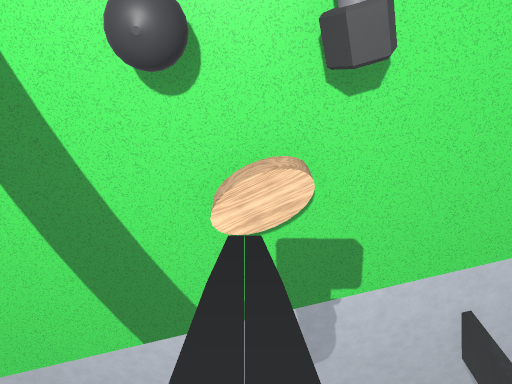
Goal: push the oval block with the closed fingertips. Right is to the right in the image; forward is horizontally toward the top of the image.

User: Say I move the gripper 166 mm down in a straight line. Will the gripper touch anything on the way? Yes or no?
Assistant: No
